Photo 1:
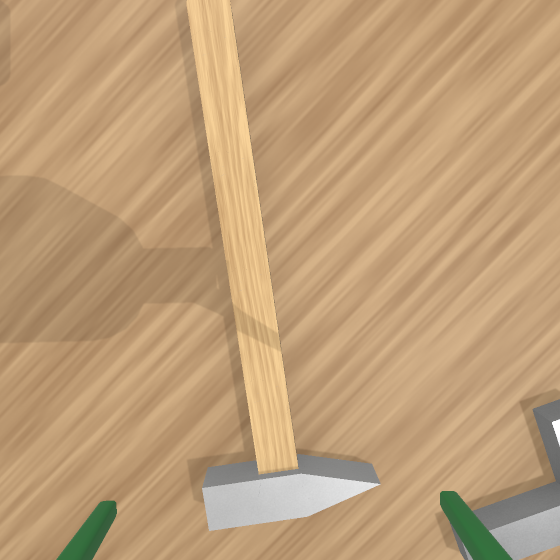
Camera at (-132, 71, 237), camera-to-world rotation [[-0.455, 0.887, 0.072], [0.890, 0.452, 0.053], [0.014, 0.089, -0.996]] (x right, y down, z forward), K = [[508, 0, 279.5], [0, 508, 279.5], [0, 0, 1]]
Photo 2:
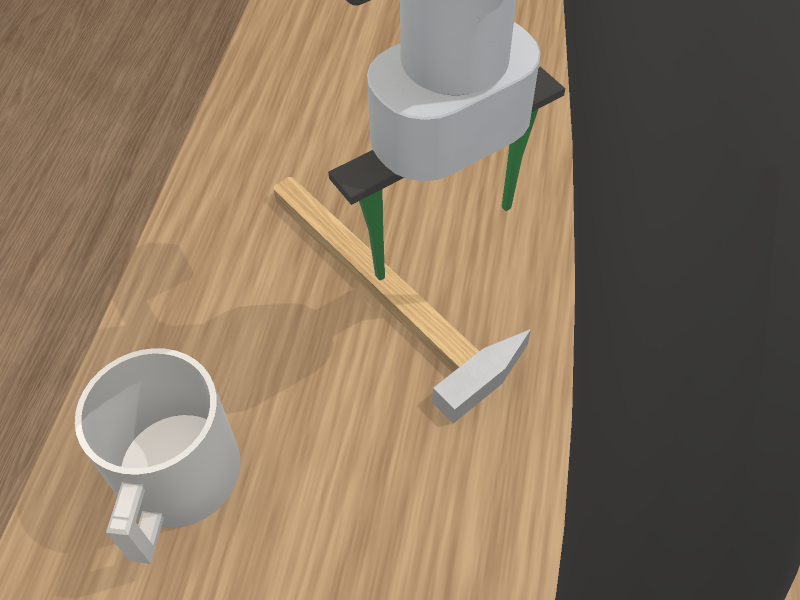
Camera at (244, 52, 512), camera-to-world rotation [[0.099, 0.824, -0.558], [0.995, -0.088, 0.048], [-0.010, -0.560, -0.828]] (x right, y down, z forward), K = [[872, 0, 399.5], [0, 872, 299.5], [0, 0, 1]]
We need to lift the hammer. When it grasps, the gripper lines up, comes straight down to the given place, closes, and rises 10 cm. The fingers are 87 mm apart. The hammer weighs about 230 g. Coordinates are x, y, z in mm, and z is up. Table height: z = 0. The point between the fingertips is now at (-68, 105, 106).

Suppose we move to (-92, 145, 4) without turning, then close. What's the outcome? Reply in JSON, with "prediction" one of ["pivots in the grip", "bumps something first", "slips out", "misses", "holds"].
{"prediction": "bumps something first"}
